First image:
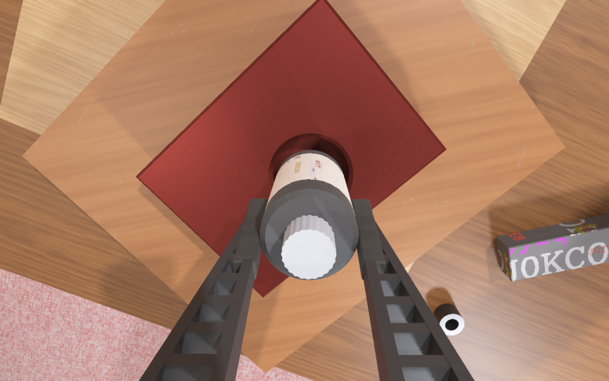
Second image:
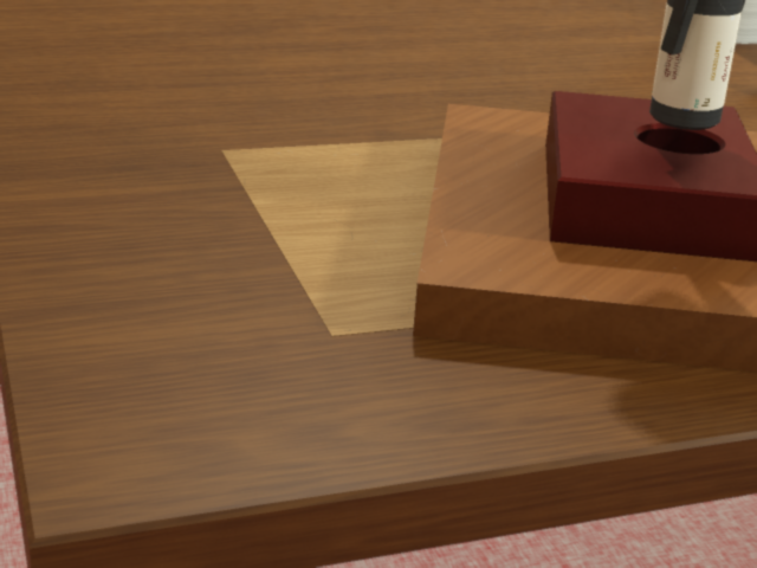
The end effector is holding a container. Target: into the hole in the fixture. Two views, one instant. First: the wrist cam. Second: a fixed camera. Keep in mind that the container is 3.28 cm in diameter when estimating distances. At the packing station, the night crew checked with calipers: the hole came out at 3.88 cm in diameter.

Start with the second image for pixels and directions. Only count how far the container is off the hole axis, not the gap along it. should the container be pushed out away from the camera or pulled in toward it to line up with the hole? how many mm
pushed out away from the camera, 0.8 mm
